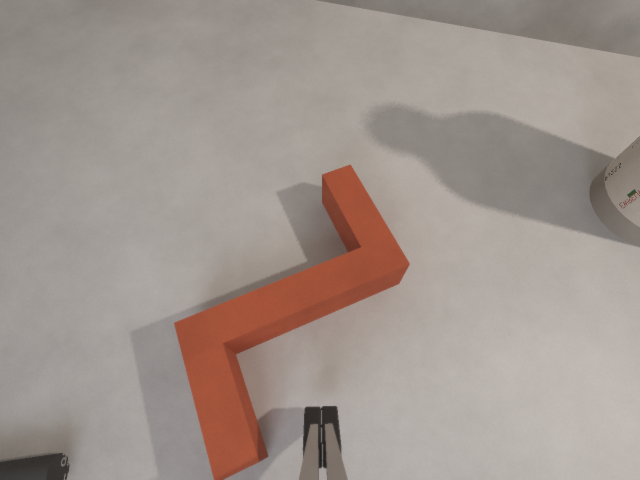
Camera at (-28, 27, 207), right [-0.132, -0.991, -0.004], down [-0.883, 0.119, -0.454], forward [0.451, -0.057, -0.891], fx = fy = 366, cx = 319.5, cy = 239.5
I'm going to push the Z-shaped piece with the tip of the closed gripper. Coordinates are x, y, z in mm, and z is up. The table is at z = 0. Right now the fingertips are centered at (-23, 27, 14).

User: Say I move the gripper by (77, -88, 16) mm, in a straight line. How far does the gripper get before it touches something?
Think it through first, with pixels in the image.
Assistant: Path of the gripper's tip: (321, 415) to (462, 236)
Height above the table: 14 mm to 30 mm
Nothing is in the way.
Answer: All the way
